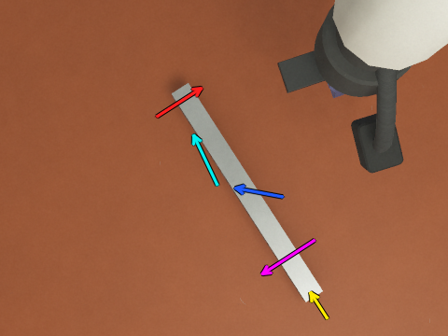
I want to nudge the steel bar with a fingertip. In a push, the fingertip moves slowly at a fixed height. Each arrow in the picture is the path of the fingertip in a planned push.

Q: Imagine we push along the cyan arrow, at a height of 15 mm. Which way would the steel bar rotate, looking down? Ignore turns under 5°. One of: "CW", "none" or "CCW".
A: none
